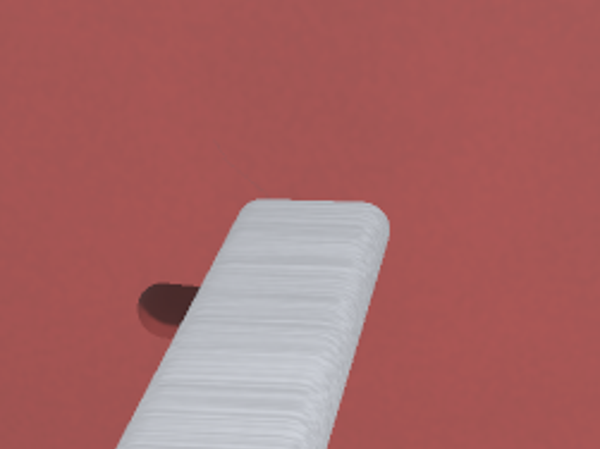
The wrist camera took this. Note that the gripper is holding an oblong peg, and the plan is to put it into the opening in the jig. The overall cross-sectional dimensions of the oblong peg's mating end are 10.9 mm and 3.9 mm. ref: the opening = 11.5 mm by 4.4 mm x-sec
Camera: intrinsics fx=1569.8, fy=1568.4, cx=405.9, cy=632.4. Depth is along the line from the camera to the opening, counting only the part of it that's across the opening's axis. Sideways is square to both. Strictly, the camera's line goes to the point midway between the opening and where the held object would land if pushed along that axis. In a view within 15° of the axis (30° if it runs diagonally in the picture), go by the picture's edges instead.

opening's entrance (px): (209, 315)
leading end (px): (313, 227)
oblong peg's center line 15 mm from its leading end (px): (277, 314)
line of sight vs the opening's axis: 19°
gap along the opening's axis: 9.4 mm
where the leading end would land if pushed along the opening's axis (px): (326, 200)
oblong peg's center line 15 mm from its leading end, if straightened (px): (286, 280)

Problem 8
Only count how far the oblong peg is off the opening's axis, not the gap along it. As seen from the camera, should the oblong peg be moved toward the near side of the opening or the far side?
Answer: far

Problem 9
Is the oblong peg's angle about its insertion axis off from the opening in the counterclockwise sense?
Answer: Yes.

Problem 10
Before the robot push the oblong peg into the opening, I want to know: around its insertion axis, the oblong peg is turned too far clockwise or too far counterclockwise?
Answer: Too far counterclockwise

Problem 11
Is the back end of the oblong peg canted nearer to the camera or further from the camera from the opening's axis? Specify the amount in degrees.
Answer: 8° further

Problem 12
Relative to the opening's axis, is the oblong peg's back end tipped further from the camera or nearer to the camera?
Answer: further
